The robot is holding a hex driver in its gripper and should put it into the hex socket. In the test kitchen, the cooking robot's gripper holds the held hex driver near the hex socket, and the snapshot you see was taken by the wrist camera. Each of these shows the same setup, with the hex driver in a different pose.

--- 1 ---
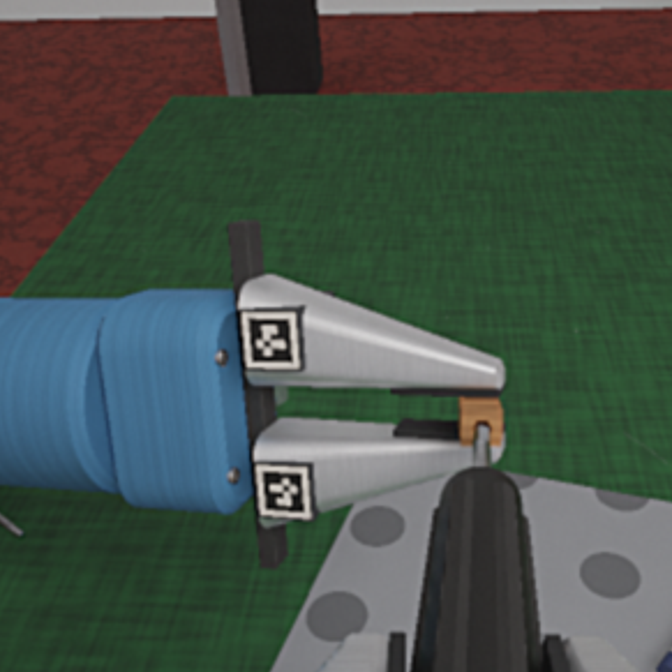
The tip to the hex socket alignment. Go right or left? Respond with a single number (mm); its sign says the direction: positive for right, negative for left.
+0.1
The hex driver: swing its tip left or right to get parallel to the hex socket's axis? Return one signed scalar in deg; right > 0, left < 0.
-4
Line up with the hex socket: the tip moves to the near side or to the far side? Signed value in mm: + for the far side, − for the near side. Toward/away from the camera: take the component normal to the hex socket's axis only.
+1.4
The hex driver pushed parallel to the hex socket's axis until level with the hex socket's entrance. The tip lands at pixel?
(480, 424)

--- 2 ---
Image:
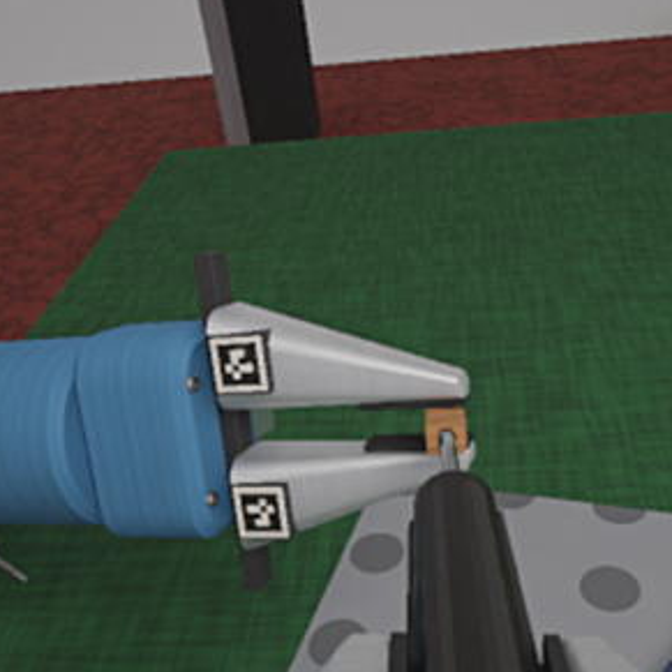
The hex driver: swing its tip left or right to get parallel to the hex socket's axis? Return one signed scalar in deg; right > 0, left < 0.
+1
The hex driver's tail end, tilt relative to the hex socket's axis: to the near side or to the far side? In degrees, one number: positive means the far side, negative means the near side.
+2
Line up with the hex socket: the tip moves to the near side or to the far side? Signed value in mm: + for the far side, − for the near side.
+2.9
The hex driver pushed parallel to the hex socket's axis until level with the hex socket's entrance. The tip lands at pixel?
(445, 427)

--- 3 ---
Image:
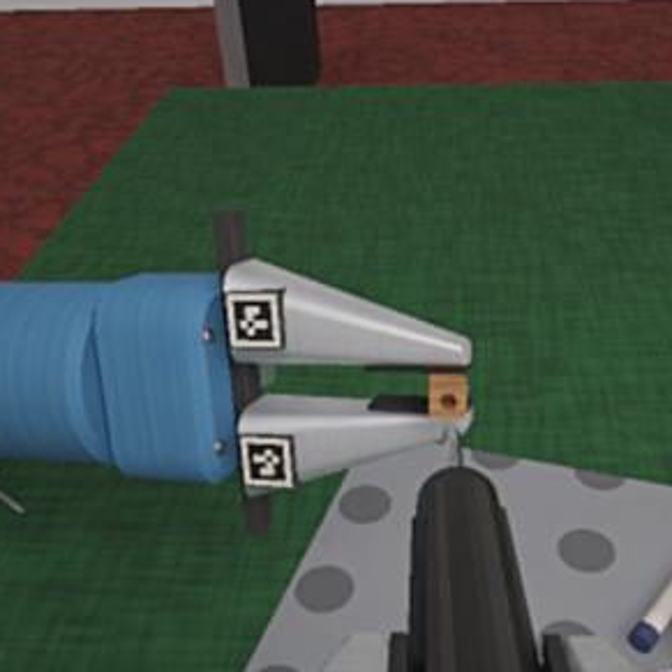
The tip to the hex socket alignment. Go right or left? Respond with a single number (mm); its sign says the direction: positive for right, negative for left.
0.0
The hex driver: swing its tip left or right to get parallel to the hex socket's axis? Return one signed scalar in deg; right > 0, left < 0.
0
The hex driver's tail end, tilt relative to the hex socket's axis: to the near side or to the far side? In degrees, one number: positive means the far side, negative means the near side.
0
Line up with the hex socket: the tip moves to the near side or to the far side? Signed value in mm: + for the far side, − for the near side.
0.0
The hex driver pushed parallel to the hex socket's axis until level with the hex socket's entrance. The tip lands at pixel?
(448, 402)

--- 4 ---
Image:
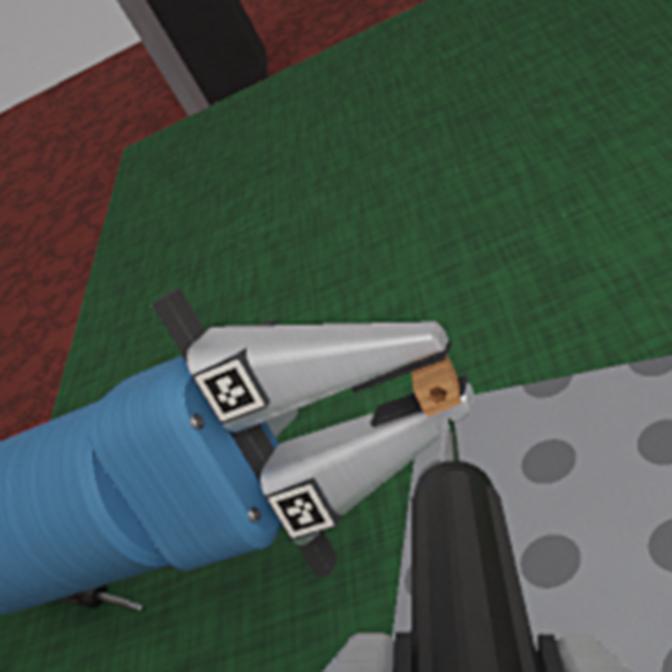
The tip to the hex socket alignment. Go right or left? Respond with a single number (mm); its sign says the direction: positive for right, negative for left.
-1.2
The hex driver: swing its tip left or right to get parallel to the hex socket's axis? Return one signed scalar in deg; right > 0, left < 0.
-1
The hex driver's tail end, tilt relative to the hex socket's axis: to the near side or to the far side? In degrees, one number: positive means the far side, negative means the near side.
-3
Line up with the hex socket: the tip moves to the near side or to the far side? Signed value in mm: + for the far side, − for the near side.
+0.1
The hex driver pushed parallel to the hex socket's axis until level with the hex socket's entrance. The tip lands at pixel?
(442, 394)

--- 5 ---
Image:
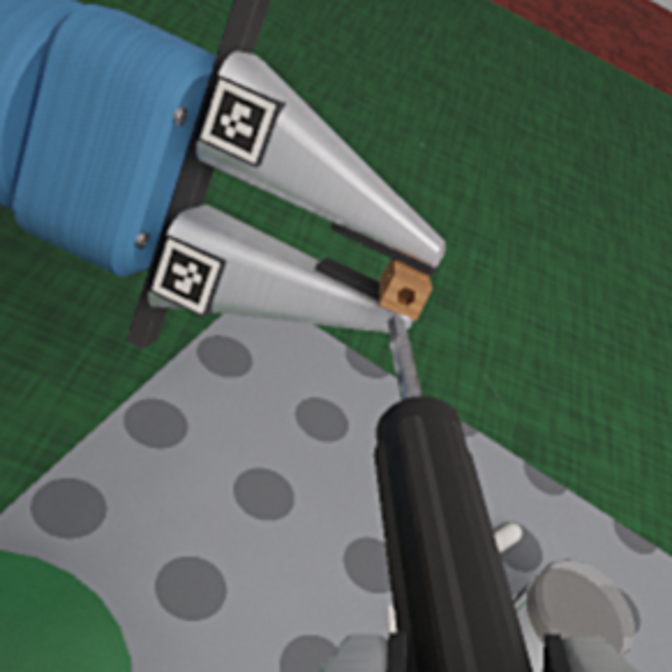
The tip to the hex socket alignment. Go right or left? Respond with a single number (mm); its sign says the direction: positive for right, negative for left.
+2.9
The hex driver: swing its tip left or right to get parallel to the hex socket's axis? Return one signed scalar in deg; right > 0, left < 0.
+4
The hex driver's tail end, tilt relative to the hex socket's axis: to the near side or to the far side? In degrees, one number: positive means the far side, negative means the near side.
+11
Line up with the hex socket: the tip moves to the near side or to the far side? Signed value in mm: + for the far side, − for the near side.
+1.4
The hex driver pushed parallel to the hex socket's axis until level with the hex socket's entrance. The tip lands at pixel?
(393, 293)
